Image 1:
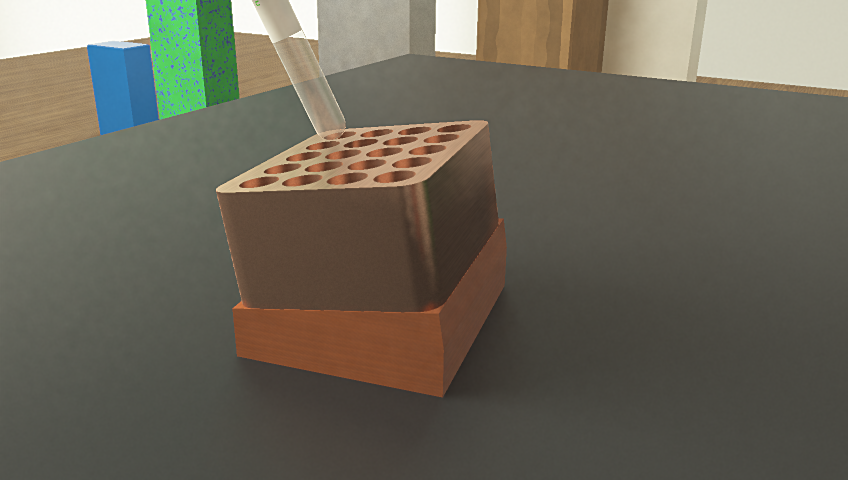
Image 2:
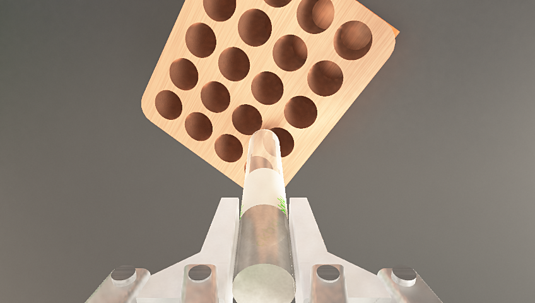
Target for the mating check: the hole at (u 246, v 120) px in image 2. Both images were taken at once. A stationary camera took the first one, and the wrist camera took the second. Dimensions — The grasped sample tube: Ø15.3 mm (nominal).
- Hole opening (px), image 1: (360, 143)
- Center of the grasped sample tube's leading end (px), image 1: (336, 138)
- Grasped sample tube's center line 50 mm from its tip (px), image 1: (290, 42)
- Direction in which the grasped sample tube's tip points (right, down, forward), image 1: [0.39, 0.84, 0.38]
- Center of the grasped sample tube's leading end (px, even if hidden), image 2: (264, 139)
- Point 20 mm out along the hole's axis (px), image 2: (233, 131)
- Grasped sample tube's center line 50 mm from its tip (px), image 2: (264, 182)
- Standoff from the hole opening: 3 mm
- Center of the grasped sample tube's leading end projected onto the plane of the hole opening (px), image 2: (265, 137)
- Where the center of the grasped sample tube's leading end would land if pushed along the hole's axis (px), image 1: (337, 143)

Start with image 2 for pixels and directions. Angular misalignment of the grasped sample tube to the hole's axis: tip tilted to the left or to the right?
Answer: Left

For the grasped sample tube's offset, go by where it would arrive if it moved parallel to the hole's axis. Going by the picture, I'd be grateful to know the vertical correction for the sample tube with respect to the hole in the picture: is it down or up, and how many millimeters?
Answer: Up, 9 mm

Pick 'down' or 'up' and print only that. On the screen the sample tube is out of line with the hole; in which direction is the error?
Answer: down

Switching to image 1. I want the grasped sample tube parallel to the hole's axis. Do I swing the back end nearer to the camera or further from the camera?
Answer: Further

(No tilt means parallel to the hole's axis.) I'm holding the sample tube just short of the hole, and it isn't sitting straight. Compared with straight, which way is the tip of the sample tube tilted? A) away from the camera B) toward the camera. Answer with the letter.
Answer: A
